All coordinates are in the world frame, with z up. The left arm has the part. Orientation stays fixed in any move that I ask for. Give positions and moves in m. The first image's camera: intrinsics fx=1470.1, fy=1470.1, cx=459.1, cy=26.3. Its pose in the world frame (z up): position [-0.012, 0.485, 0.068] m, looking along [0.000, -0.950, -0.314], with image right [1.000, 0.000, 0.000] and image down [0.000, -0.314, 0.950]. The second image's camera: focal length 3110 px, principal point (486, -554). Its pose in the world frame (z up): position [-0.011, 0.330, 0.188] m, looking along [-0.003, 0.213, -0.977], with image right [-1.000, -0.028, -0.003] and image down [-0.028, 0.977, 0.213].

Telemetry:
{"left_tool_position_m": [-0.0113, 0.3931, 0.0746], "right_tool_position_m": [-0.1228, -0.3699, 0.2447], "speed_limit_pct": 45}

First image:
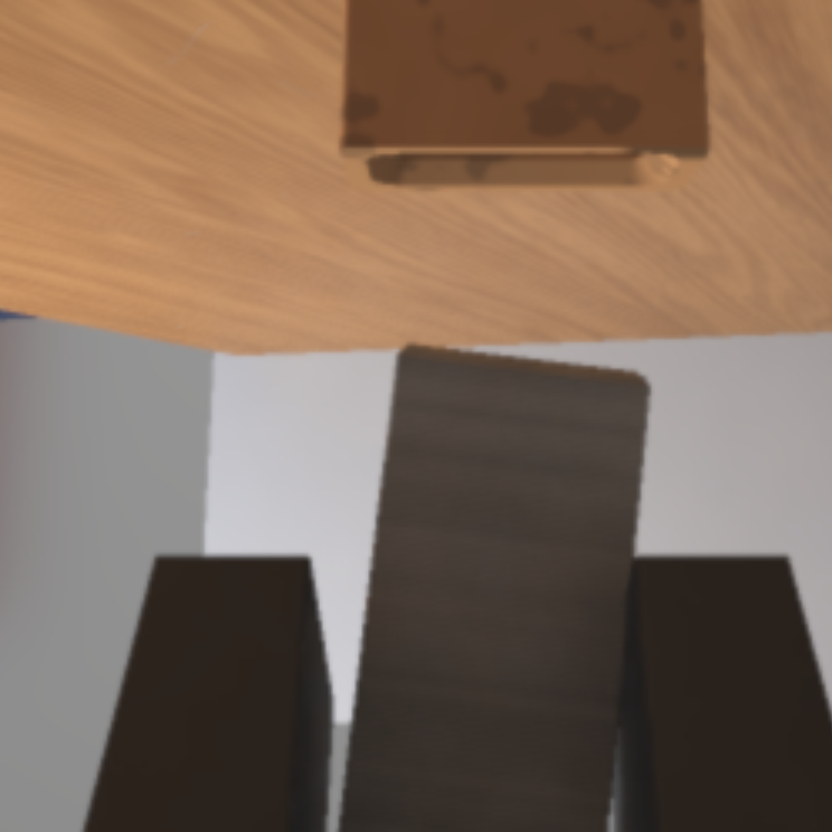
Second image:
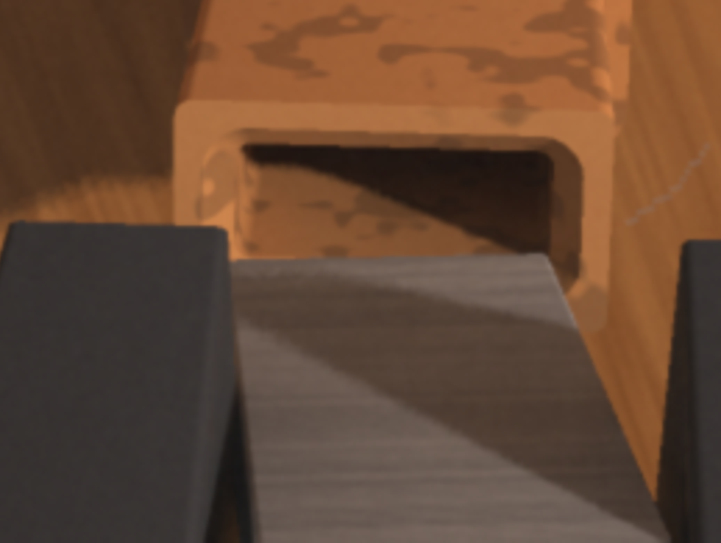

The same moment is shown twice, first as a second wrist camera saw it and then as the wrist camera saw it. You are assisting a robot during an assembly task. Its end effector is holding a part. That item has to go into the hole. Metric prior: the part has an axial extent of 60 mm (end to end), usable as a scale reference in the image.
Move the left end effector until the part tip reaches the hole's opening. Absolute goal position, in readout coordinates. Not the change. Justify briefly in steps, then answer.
Now at [-0.0113, 0.3931, 0.0746]
Move by [0.0000, 0.0010, -0.0111]
x: -0.0113 + 0.0000 = -0.0113
y: 0.3931 + 0.0010 = 0.3941
z: 0.0746 - 0.0111 = 0.0635
Final answer: [-0.0113, 0.3941, 0.0635]

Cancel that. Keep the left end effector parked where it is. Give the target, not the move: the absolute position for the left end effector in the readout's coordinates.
[-0.0113, 0.3931, 0.0746]
